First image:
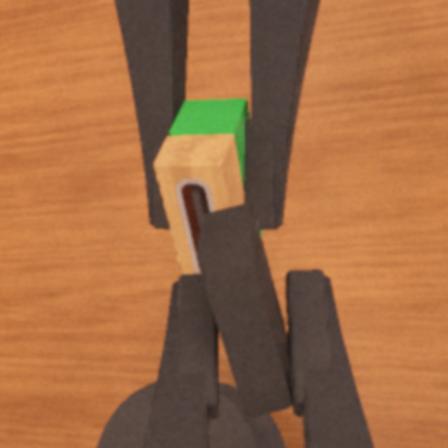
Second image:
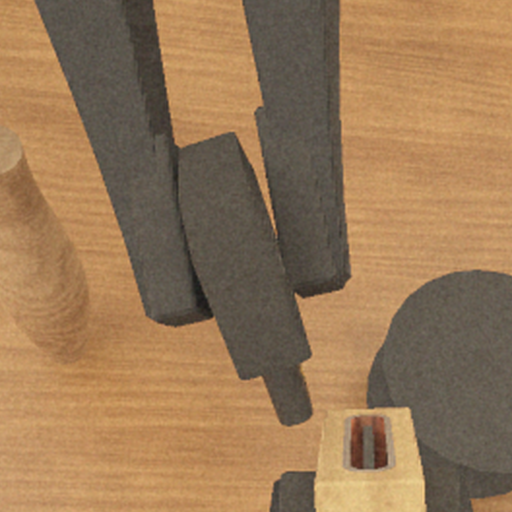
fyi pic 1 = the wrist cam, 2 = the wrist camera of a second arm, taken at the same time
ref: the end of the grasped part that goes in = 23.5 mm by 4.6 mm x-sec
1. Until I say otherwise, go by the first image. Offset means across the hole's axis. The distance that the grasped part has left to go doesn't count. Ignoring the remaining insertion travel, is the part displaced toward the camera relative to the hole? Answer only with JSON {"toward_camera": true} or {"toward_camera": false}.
{"toward_camera": true}
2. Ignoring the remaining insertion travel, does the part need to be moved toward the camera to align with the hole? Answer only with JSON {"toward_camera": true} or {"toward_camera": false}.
{"toward_camera": false}
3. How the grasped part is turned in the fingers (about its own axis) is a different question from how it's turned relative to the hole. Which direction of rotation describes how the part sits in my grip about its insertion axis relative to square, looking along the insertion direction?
Counterclockwise
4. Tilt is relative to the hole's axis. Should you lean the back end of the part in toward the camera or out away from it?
away
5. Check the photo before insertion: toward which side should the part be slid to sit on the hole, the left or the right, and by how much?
The left, 10.1 mm
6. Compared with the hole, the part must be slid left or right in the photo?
Left
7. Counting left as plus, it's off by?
-10.1 mm
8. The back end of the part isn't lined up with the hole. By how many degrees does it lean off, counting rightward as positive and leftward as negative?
+5°
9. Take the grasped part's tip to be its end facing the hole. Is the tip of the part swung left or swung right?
It's swung left.
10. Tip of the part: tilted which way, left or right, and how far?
5° to the left
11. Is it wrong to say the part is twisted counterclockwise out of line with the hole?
No
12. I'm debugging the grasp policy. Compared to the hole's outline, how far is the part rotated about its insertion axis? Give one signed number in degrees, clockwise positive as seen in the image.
-8°
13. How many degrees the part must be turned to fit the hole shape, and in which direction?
8° clockwise
